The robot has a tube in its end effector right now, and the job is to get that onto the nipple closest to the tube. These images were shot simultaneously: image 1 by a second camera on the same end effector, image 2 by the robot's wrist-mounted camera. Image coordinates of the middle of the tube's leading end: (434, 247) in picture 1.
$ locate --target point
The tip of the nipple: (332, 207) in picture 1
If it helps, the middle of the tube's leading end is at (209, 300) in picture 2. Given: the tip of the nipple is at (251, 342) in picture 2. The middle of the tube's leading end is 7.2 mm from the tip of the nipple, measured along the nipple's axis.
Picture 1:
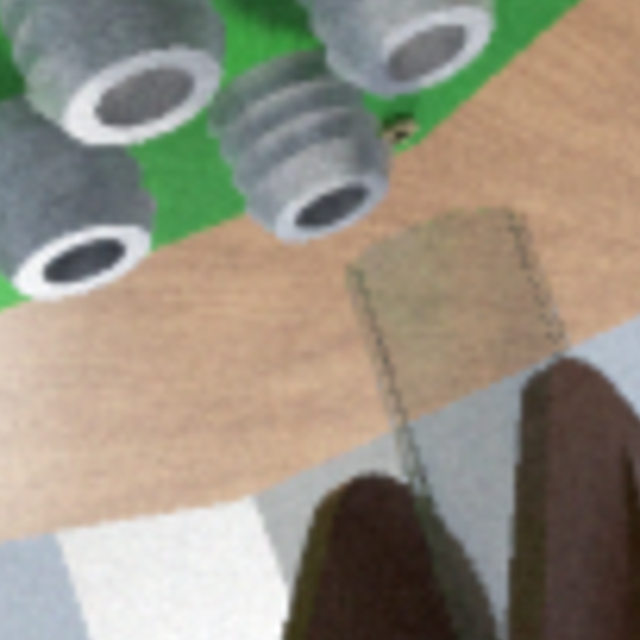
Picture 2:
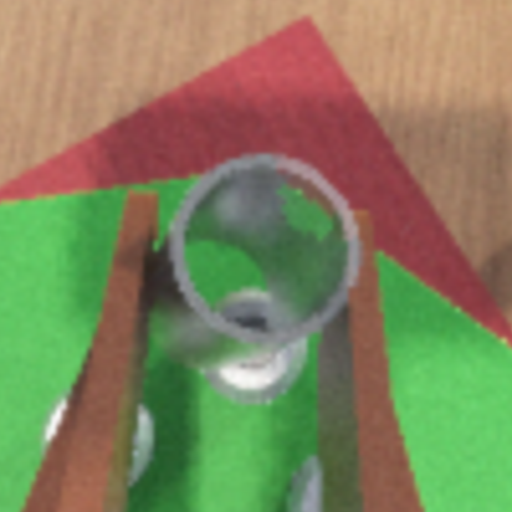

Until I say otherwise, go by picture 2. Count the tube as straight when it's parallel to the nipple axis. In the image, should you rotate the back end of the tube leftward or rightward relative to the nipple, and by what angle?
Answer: Leftward, 8°
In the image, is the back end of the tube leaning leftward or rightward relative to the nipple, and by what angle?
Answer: Rightward, 8°
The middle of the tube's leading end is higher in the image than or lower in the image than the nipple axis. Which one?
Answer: Higher
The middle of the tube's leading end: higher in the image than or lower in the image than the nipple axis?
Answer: Higher
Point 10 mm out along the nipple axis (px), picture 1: (376, 302)
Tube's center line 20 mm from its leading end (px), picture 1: (504, 455)
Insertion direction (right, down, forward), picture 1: [-0.42, -0.86, 0.30]
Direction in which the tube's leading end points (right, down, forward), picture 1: [-0.31, -0.92, 0.25]
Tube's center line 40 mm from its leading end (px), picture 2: (260, 253)
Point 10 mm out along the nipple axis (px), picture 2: (253, 334)
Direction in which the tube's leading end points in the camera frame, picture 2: [-0.11, 0.26, 0.96]
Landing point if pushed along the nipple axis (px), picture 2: (210, 308)
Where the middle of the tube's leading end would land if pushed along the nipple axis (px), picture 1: (401, 181)
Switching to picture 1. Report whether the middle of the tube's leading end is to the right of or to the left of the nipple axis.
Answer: Right
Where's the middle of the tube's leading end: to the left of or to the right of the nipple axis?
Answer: Right
